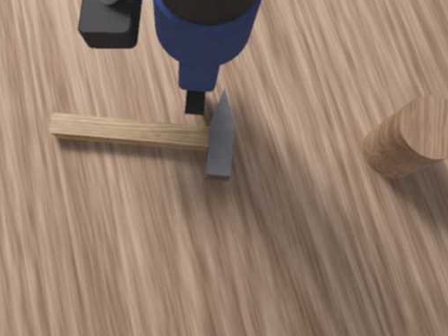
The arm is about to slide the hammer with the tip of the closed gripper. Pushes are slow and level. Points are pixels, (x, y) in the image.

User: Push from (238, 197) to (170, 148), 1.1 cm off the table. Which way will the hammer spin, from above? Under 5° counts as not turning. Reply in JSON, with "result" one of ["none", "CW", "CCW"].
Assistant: {"result": "CW"}
